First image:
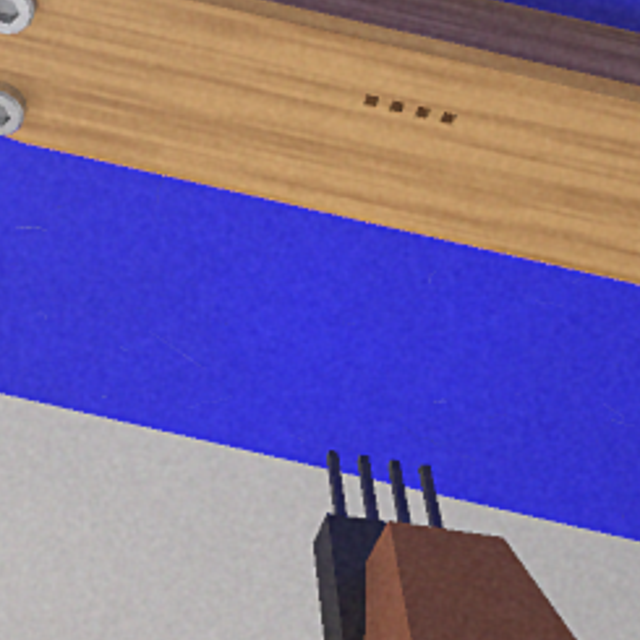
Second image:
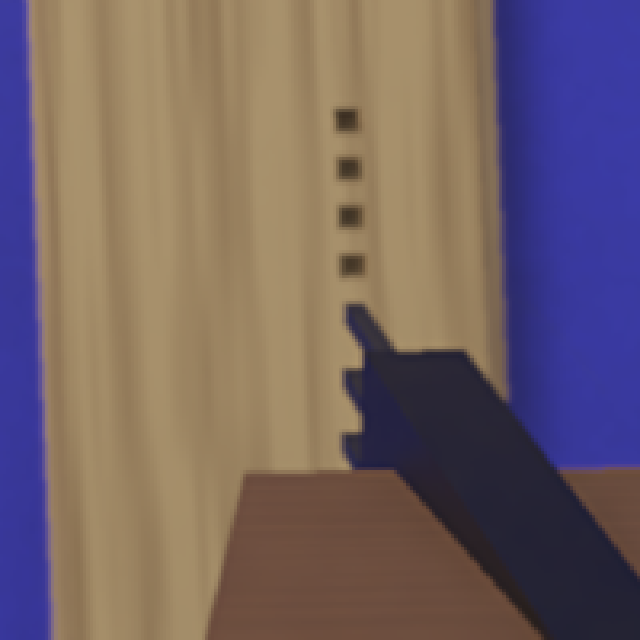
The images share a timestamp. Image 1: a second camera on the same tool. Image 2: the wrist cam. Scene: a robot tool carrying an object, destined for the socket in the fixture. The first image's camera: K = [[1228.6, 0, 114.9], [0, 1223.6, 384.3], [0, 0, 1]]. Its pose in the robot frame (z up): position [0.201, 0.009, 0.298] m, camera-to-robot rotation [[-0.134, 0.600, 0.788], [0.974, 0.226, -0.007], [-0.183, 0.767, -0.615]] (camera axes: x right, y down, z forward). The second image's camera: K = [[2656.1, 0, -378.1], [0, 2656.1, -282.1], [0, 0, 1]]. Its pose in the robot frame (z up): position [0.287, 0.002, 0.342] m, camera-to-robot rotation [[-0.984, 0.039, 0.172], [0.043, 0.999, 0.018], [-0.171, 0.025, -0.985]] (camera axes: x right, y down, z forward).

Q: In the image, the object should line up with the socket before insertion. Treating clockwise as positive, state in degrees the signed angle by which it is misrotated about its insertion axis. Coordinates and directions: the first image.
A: +2°

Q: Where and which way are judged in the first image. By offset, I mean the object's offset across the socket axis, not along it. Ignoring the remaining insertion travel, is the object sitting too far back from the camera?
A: Yes.

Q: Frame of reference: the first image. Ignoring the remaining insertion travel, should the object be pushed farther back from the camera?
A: No.

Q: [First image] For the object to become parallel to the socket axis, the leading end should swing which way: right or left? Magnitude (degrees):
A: Right, 10 deg

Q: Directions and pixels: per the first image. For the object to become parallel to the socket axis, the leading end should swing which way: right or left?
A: Right

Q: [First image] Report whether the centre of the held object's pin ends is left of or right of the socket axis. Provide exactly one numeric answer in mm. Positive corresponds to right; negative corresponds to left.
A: -0.9

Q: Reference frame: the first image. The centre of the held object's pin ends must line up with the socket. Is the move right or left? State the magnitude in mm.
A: Right, 0.9 mm

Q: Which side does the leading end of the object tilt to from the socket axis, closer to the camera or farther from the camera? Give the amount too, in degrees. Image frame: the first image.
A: Farther, 6 deg

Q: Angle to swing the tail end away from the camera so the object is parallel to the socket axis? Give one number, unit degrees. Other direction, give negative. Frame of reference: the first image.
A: 6
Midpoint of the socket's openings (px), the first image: [410, 110]
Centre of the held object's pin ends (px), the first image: [378, 460]
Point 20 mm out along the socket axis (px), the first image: [401, 254]
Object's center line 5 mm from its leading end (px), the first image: [386, 508]
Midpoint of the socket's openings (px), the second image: [350, 194]
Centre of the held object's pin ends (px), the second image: [351, 409]
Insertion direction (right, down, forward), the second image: [0.17, -0.02, 0.99]
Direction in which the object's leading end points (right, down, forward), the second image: [0.02, -0.15, 0.99]
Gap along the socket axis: 39.7 mm
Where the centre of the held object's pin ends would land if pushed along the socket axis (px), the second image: [275, 196]
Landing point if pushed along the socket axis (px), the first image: [398, 140]

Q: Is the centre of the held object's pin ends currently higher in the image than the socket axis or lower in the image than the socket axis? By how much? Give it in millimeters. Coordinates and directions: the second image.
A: Lower, 0.3 mm
